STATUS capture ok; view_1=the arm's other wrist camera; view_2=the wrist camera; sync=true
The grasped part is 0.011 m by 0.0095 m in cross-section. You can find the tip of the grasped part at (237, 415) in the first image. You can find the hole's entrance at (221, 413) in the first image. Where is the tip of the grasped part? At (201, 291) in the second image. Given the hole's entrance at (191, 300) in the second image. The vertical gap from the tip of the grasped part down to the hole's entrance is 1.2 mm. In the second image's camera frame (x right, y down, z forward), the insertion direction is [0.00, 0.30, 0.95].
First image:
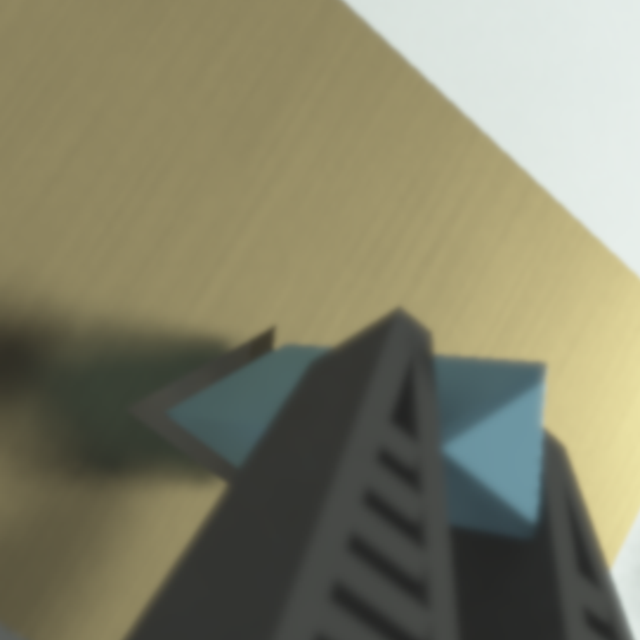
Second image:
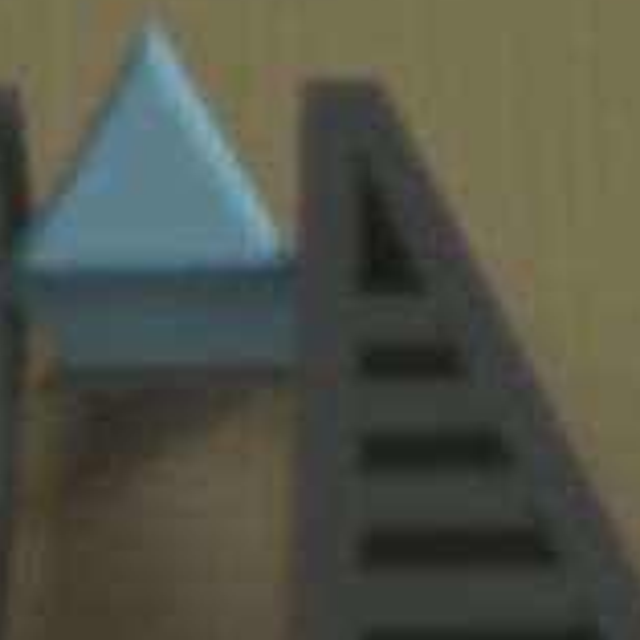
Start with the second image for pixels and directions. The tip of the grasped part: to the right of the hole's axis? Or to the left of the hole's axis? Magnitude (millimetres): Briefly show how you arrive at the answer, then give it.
Tip at (201, 291), hole at (191, 300)
Gap along the axis ≈ 1.2 mm
Pushed straight in, it lands at (203, 294)
Its miss has a component of 11.9 px to the right
Scale that way ≈ 22.77 px/mm
Offset = 11.9 / 22.77 = 0.5 mm
So: Right, 0.5 mm
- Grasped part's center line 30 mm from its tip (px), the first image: (486, 448)
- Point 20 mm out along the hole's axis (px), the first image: (376, 433)
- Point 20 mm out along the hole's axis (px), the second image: (159, 245)
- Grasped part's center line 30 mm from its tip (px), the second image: (151, 201)
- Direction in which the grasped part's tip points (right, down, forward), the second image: [0.00, 0.30, 0.95]
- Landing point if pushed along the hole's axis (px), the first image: (228, 414)
